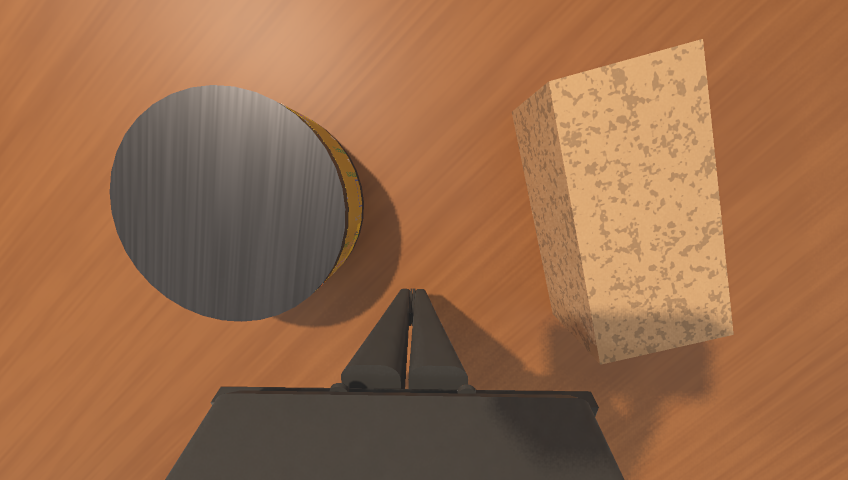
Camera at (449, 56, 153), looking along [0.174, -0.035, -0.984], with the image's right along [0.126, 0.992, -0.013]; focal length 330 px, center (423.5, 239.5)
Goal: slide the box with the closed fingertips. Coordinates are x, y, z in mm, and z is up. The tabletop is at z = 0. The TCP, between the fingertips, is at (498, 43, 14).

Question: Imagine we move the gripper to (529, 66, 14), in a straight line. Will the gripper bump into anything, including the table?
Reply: No.

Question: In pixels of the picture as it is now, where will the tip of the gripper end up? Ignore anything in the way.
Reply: (471, 353)

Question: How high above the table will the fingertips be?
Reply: 14 mm

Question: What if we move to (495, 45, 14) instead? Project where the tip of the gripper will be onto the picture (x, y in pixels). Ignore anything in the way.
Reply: (415, 288)

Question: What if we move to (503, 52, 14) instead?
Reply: (434, 304)
